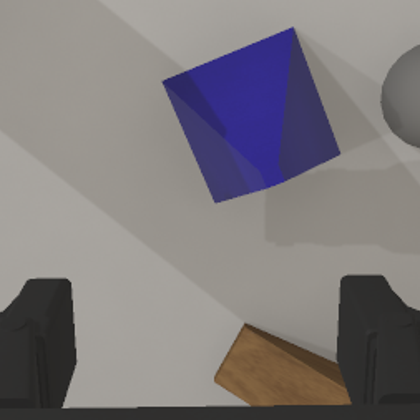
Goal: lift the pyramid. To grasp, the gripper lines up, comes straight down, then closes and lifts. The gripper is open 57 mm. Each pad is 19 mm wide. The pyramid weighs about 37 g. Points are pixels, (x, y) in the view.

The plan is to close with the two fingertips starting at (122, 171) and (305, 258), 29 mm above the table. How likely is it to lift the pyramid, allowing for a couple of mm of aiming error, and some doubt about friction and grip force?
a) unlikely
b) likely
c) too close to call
a
